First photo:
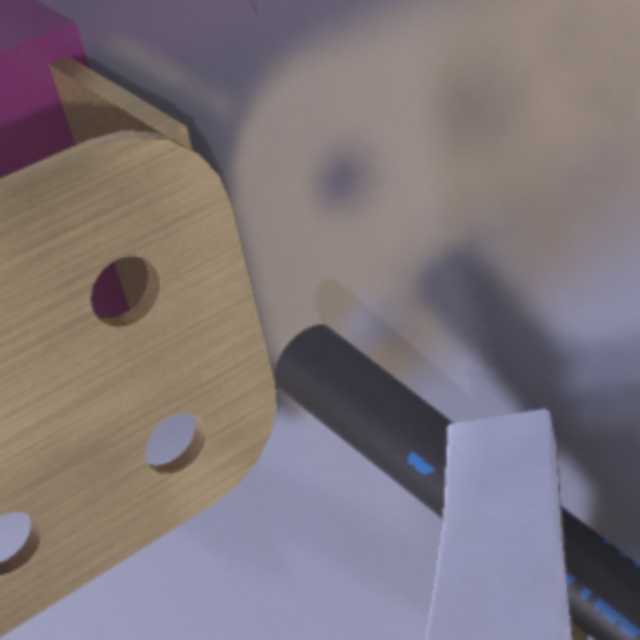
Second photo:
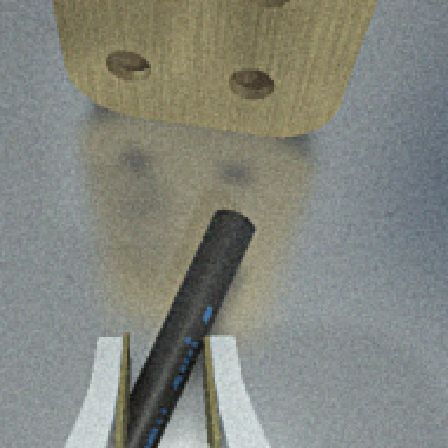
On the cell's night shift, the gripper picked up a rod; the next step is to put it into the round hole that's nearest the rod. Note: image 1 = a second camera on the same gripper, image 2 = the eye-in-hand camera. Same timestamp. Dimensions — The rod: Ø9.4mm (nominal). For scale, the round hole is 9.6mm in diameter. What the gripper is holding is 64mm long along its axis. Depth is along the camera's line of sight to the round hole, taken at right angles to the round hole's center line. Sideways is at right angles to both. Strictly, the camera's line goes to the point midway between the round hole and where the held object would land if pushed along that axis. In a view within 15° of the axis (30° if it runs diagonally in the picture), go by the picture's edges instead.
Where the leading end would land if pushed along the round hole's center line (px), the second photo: (254,104)
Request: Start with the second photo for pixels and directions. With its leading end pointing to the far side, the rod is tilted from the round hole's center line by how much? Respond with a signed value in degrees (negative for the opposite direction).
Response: -6.0
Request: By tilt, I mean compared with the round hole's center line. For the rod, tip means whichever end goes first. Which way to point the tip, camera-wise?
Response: Away from the camera.
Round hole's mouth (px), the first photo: (125,292)
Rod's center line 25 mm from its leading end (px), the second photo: (186,327)
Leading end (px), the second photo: (235,220)
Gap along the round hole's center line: 28.2 mm
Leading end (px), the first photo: (301,355)
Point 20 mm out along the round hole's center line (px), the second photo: (237,167)
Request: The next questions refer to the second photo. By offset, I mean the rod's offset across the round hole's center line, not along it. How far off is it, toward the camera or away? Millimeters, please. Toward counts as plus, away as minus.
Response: -6.4 mm
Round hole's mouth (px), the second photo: (251,84)
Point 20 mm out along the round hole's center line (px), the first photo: (217,359)
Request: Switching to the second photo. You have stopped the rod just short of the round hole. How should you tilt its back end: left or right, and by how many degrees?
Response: Right, 14.7°
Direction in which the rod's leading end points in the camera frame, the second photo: [0.41, -0.90, 0.15]
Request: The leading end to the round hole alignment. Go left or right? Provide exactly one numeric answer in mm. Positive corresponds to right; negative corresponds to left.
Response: -1.3
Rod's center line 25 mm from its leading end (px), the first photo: (460,480)
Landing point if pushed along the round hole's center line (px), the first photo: (166,261)
